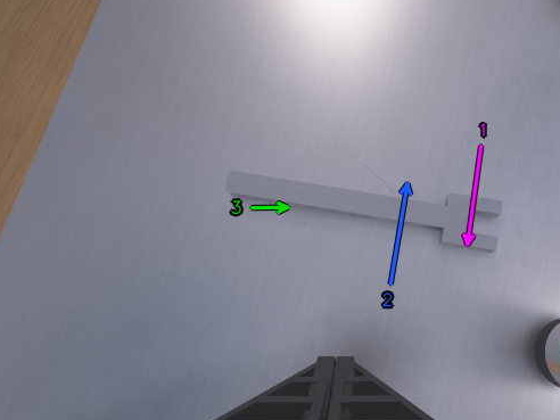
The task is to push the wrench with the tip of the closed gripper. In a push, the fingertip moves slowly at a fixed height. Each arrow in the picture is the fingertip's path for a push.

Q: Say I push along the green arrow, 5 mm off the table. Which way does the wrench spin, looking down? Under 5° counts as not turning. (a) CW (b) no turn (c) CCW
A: b
